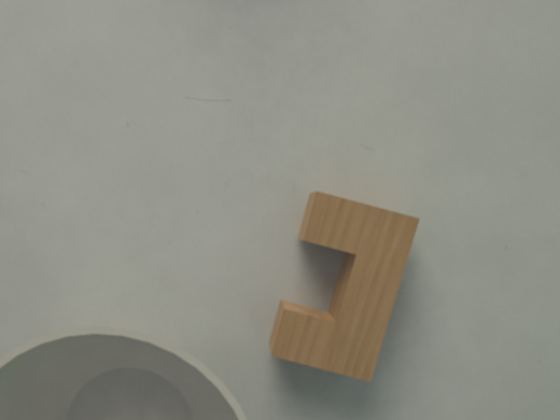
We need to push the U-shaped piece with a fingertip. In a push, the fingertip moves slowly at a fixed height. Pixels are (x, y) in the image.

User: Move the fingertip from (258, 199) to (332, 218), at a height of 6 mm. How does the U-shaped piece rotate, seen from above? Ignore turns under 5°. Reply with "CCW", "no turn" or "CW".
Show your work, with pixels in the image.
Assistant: In the image, it goes mostly right.
The center of mass is at (345, 286). Projected to the push's height, it's at (342, 283).
The push's line passes above the center of mass.
Pushing right, above the center of mass, turns it clockwise.
Answer: CW
